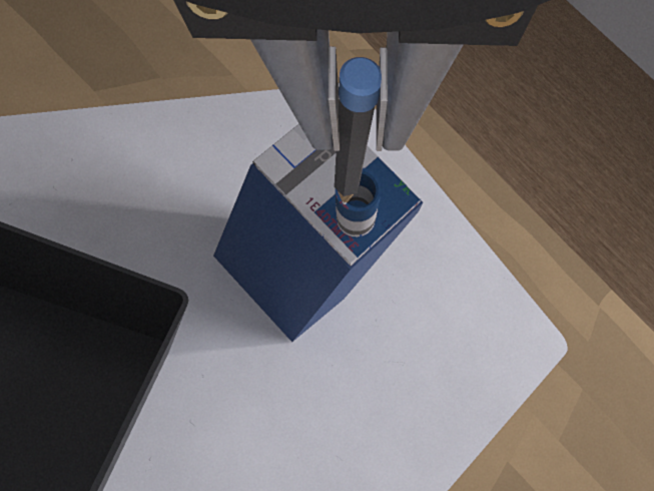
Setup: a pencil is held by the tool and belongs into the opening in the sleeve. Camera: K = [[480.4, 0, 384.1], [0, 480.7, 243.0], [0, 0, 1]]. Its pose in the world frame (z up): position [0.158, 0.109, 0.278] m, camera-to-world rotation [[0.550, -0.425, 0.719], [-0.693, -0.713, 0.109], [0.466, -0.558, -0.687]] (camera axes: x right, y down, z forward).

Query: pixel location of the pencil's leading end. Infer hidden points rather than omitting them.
(344, 203)

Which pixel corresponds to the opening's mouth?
(358, 189)

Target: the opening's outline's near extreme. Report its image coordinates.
(357, 206)

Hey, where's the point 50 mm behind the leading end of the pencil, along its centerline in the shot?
(350, 156)

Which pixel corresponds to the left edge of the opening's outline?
(340, 188)

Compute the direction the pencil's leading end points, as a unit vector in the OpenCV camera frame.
[-0.12, 0.23, 0.97]

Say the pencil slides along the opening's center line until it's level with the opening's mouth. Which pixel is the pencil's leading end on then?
(344, 203)

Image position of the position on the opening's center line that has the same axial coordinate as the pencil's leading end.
(358, 188)

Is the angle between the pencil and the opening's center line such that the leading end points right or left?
Left

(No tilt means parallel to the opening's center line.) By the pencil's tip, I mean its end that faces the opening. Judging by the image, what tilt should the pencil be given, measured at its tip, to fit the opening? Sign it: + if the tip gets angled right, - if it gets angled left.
2.5°

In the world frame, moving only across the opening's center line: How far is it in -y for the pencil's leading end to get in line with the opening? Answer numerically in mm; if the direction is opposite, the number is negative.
-0.8

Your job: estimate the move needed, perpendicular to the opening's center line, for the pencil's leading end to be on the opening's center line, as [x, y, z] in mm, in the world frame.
[7.3, 0.8, 4.9]

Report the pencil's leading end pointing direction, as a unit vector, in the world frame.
[0.53, 0.03, -0.85]

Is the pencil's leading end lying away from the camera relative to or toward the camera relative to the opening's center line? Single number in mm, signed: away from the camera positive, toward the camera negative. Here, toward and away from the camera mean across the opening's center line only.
-6.8

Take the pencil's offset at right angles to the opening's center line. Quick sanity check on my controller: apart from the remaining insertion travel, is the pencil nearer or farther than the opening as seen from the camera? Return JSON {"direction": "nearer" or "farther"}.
{"direction": "nearer"}
